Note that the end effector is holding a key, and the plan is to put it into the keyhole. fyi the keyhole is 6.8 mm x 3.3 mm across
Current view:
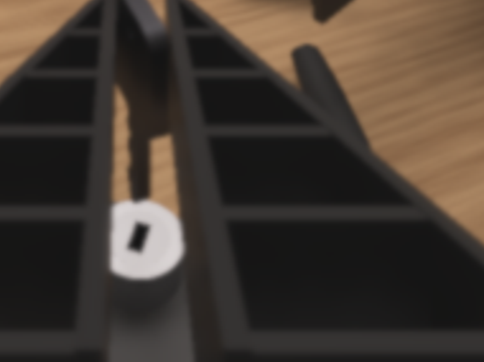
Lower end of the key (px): (138, 198)
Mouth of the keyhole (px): (138, 237)

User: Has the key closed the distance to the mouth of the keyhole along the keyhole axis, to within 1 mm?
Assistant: No
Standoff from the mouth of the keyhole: 10 mm
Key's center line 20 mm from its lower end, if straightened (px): (141, 107)
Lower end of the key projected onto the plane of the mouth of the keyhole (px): (136, 243)

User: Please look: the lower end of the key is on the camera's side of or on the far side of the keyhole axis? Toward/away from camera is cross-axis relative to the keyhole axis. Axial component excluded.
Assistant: Camera's side

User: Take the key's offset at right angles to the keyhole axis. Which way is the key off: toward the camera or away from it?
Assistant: Toward the camera, 1 mm.

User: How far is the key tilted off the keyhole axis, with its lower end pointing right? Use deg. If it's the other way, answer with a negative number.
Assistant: 1

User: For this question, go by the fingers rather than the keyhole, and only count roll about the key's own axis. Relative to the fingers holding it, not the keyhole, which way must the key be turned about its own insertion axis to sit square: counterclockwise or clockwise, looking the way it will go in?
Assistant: Clockwise

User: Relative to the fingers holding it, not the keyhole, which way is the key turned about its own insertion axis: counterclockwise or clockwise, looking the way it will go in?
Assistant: Counterclockwise

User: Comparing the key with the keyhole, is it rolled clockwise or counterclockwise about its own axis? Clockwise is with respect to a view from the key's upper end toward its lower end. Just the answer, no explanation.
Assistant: Counterclockwise
